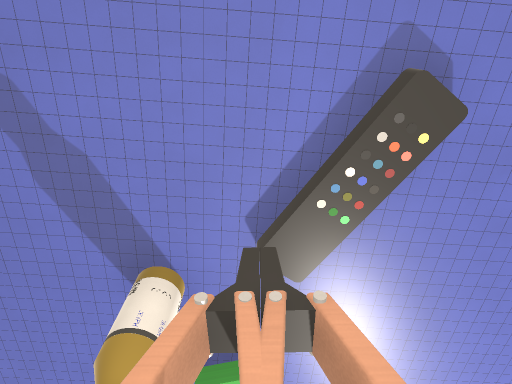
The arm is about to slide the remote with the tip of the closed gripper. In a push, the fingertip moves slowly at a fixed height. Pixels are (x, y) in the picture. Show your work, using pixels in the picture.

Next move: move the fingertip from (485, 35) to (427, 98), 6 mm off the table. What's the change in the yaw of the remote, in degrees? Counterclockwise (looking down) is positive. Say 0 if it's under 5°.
Center of mass: (347, 187)
Looking along the push, its line passes 1 mm left of the center of mass.
That leaves almost no lever to turn it.
Answer: 0
